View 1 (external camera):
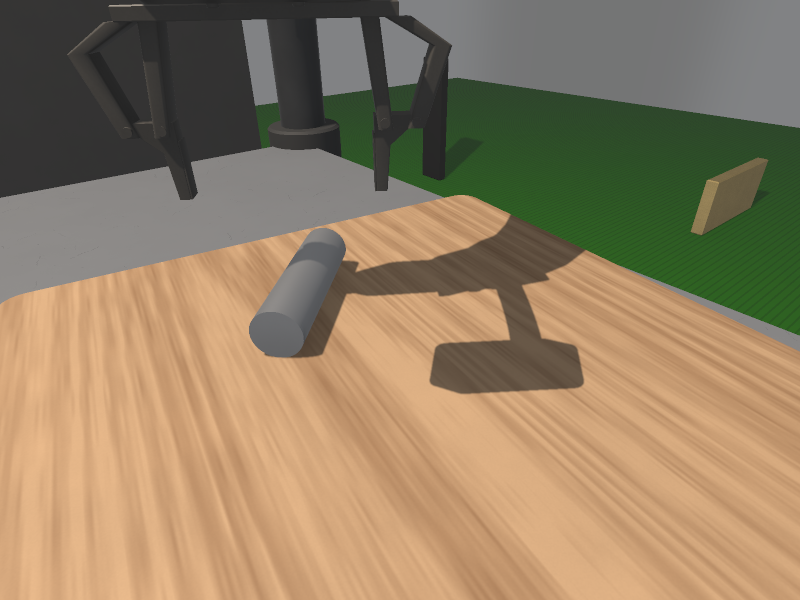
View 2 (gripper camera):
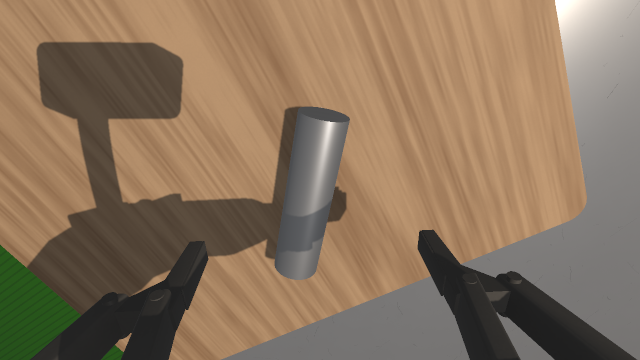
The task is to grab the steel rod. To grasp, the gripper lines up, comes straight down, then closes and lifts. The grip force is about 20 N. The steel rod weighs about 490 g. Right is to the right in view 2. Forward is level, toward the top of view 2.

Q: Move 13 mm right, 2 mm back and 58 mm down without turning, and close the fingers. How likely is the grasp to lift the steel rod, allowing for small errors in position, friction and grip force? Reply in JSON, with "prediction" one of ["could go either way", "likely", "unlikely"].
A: {"prediction": "could go either way"}

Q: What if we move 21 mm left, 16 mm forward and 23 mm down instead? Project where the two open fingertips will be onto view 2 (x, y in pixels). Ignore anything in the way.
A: [169, 191] and [363, 182]

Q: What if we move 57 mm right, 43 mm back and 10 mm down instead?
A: [337, 302] and [510, 293]
